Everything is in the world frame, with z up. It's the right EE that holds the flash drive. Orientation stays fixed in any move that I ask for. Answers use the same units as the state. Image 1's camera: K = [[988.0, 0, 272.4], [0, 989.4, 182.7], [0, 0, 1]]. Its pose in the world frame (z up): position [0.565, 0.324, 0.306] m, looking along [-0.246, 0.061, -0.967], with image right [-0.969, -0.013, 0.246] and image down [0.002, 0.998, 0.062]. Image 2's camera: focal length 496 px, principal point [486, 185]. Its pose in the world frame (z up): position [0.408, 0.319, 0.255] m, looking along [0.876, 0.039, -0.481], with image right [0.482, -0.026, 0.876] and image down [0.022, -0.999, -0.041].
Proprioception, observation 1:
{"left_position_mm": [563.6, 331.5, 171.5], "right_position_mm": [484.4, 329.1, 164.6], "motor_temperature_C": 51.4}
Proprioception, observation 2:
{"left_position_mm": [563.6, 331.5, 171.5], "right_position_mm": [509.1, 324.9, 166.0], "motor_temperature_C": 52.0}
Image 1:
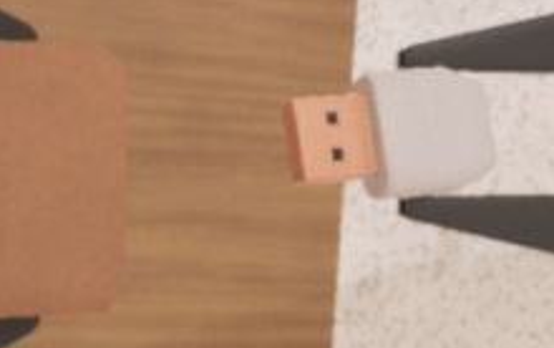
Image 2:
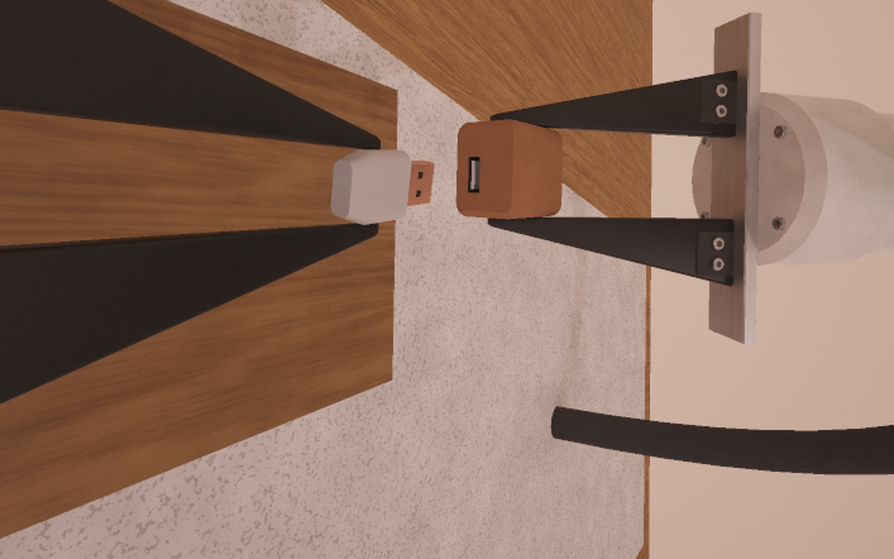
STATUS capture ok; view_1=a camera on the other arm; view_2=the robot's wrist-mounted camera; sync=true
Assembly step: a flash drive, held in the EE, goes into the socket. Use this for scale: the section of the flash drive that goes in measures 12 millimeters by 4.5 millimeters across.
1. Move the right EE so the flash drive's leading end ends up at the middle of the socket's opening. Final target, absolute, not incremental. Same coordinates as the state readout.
[535.5, 328.0, 166.6]
